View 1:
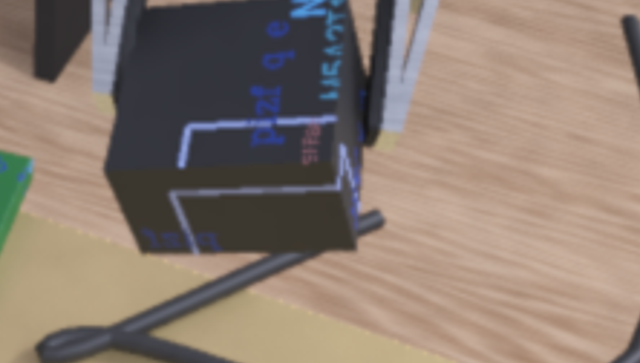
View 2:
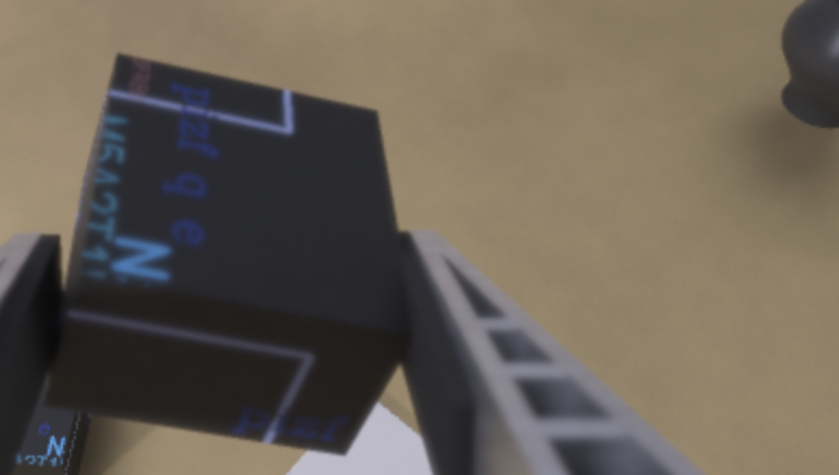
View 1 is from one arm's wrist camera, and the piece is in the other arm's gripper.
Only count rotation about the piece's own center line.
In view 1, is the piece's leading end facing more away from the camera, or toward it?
toward
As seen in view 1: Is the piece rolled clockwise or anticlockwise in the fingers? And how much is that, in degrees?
anticlockwise, 16 deg
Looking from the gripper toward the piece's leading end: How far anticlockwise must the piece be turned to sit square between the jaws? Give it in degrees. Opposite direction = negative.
16
